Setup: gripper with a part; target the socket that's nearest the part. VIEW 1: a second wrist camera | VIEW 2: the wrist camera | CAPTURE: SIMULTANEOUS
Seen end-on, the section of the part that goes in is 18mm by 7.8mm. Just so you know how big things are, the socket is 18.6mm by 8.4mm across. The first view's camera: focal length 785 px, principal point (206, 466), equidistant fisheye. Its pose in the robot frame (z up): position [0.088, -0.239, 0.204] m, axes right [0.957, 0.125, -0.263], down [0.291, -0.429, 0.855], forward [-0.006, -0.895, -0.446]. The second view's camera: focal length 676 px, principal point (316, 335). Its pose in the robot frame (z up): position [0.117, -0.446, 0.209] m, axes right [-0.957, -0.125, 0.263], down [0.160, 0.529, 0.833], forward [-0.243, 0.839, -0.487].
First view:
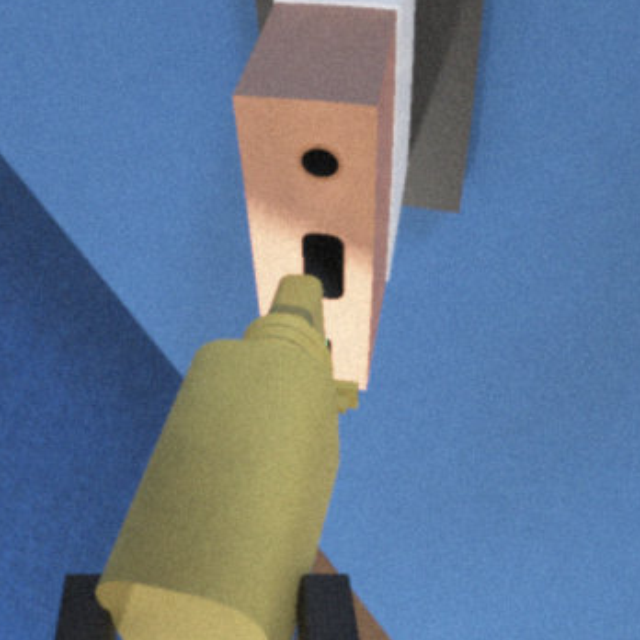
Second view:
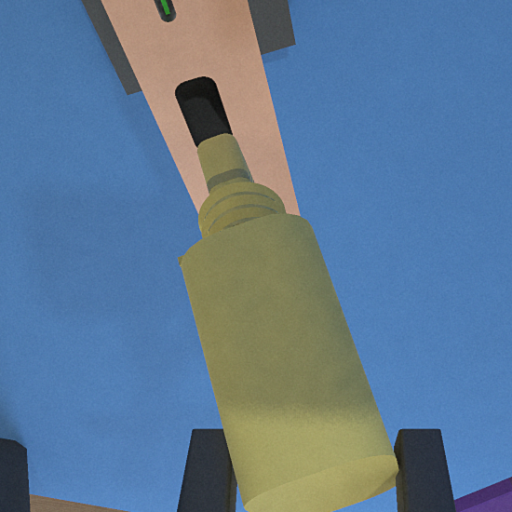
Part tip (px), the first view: (304, 309)
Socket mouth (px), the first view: (323, 267)
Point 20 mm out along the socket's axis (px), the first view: (303, 346)
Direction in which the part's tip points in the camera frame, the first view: [0.30, -0.80, 0.53]
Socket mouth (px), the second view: (205, 115)
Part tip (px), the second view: (225, 164)
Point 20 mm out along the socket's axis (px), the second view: (224, 187)
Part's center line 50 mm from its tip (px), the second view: (298, 395)
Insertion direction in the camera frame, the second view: [-0.26, -0.83, 0.49]
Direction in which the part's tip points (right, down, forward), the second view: [-0.30, -0.87, 0.39]
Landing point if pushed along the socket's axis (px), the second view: (213, 120)
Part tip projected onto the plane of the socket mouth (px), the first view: (316, 260)
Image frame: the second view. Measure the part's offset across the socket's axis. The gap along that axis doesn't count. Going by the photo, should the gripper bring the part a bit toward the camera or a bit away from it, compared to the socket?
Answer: A bit toward the camera, 2 mm.
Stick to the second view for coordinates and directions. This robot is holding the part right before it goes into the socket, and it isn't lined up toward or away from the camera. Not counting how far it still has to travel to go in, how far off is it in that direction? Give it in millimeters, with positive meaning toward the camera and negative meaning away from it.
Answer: -2 mm
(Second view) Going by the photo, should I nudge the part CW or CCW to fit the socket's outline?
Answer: Nudge it 3° CW.
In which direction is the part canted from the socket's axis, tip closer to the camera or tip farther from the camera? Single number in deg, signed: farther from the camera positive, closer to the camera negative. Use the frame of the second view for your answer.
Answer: -6
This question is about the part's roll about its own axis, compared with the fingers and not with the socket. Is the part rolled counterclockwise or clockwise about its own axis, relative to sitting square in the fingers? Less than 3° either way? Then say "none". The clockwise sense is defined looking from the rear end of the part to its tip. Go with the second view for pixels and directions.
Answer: Counterclockwise
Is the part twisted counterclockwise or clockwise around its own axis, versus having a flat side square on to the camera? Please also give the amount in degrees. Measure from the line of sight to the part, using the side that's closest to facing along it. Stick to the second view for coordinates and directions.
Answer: Counterclockwise, 5°
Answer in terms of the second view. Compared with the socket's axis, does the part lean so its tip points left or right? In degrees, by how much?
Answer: Left, 2°
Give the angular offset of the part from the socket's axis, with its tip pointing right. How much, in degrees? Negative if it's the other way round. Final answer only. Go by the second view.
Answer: -2
